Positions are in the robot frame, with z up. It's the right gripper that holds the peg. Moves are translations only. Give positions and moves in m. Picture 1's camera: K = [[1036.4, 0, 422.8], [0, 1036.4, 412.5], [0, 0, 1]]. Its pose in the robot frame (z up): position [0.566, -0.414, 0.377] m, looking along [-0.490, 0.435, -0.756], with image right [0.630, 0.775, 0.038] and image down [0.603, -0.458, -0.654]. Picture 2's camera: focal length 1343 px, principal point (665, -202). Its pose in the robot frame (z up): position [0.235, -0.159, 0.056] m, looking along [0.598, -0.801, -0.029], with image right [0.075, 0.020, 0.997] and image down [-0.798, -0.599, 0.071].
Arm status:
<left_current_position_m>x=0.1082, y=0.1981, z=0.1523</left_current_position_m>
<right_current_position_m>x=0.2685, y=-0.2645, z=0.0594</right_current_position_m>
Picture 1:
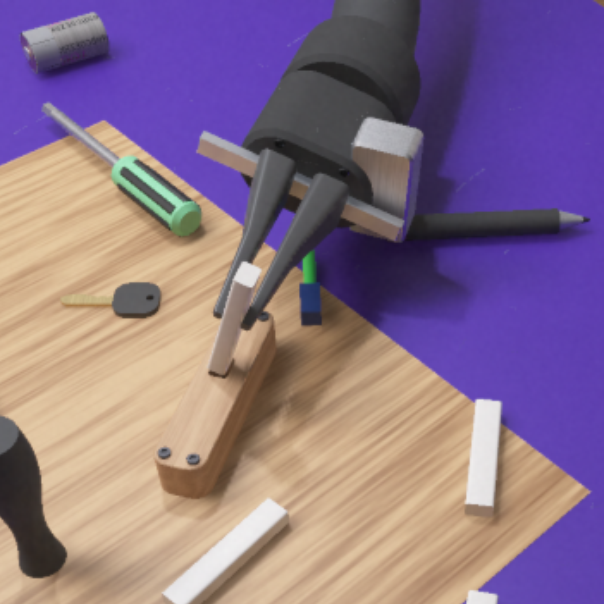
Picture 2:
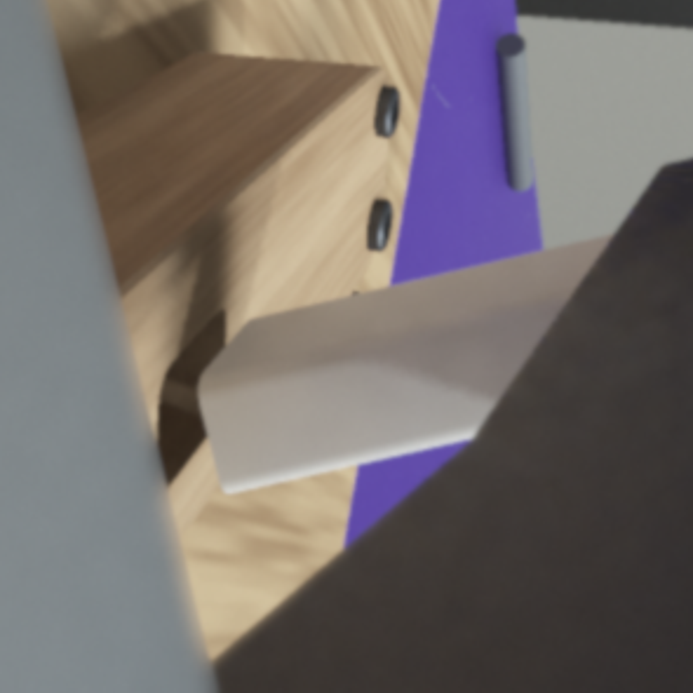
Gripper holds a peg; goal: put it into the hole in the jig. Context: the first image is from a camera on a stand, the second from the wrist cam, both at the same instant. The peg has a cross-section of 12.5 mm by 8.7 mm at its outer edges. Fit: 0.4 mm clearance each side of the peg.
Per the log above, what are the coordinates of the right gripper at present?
x=0.2685, y=-0.2645, z=0.0594

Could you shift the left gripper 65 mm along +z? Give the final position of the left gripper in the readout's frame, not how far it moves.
x=0.1082, y=0.1981, z=0.2173
